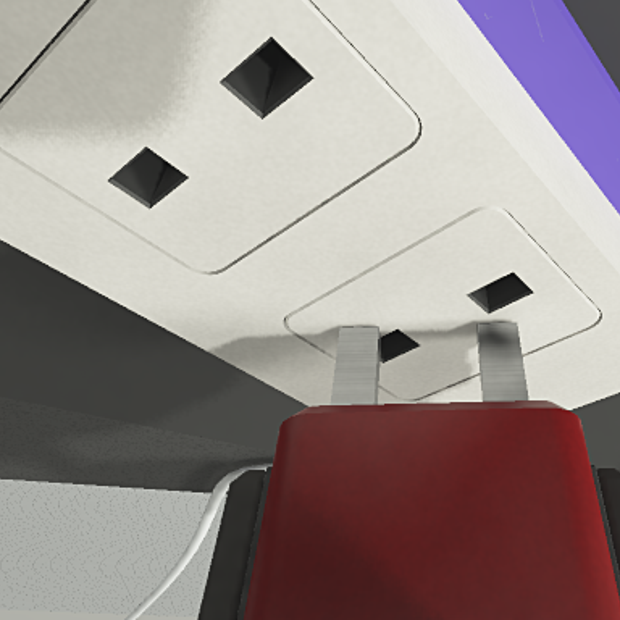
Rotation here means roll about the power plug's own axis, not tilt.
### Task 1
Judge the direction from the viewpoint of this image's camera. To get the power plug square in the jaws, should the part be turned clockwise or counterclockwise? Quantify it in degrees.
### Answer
clockwise, 2°
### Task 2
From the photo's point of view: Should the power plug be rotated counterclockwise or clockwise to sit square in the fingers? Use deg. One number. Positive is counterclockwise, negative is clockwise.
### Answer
-2
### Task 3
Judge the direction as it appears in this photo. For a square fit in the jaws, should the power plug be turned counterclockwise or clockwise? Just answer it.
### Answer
clockwise
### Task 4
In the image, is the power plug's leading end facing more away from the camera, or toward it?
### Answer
away
